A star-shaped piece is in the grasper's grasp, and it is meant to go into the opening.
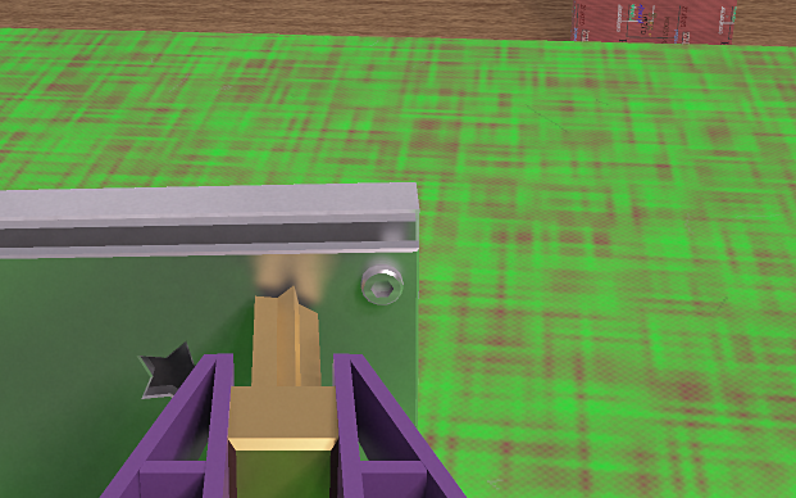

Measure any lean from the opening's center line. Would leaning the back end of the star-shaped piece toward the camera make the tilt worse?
Yes
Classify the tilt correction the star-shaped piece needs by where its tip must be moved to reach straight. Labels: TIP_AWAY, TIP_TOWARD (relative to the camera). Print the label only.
TIP_TOWARD
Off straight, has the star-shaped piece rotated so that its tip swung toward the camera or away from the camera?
Away from the camera
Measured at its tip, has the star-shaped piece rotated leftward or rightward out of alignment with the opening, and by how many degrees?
Leftward, 2°
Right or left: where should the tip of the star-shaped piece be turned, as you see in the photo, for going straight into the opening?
right
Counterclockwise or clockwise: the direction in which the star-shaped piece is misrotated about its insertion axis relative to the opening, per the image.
clockwise
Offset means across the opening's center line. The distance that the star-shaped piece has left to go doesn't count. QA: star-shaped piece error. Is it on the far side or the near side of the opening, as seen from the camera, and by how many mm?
Near side, 15 mm
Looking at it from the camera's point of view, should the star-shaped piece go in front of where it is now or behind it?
behind
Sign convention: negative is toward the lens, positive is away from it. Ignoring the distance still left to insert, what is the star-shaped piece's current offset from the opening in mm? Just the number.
-15
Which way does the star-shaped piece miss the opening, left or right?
right
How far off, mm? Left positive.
-15 mm
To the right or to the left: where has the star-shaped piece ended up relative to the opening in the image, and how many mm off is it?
To the right, 15 mm
